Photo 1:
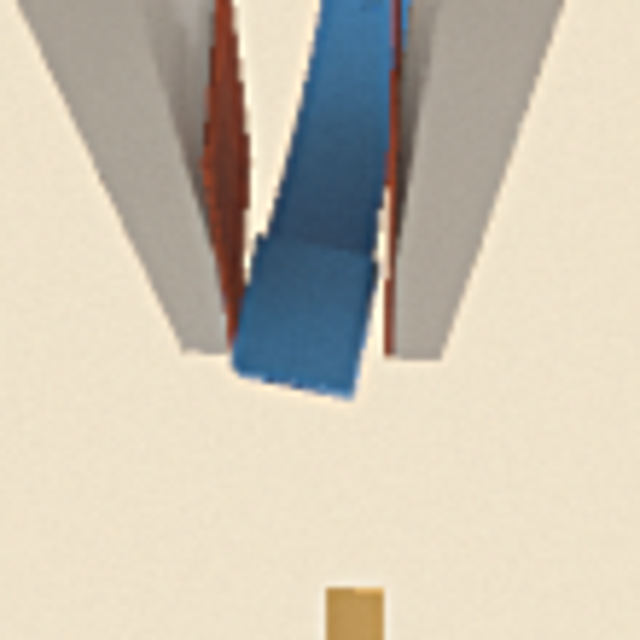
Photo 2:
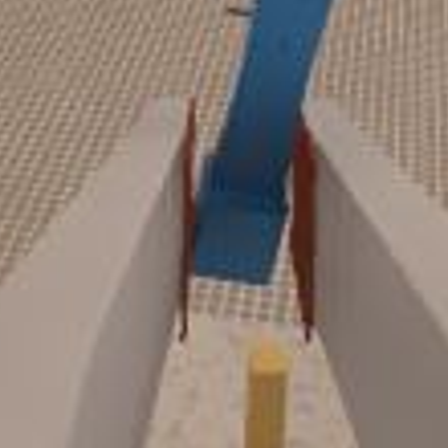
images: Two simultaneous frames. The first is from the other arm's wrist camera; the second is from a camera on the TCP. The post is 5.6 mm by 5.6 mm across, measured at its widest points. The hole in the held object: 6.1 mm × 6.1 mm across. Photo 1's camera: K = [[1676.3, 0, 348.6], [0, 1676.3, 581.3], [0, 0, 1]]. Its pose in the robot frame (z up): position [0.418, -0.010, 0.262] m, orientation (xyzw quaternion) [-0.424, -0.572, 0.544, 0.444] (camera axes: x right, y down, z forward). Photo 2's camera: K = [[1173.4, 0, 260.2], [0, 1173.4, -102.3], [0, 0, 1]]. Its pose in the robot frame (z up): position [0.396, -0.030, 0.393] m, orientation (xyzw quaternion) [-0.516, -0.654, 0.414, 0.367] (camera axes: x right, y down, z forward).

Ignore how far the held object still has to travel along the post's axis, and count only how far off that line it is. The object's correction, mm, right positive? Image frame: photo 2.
6.7 mm

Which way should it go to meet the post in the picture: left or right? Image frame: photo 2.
Right

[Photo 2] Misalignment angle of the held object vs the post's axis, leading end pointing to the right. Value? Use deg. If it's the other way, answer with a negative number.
-9.6

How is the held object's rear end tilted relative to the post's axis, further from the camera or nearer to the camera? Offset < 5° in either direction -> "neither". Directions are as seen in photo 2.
neither
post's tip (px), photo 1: [355, 588]
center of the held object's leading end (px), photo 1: [293, 385]
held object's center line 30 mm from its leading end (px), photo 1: [354, 81]
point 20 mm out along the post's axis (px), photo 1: [362, 384]
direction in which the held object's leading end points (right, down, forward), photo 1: [-0.20, 0.98, 0.05]
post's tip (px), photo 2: [268, 358]
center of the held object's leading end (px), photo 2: [227, 253]
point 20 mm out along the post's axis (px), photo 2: [274, 253]
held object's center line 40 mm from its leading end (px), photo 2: [286, 20]
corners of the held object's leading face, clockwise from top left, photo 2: [188, 220], [267, 232], [269, 289], [186, 276]
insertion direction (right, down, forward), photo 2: [-0.04, 0.92, 0.39]
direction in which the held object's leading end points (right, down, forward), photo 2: [-0.21, 0.89, 0.40]
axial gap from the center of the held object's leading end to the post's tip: 19.7 mm
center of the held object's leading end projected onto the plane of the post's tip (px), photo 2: [224, 357]
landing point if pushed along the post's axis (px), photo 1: [286, 586]

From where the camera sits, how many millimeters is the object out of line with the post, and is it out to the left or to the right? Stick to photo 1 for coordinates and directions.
6.7 mm, to the left

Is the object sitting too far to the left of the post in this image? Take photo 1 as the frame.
Yes
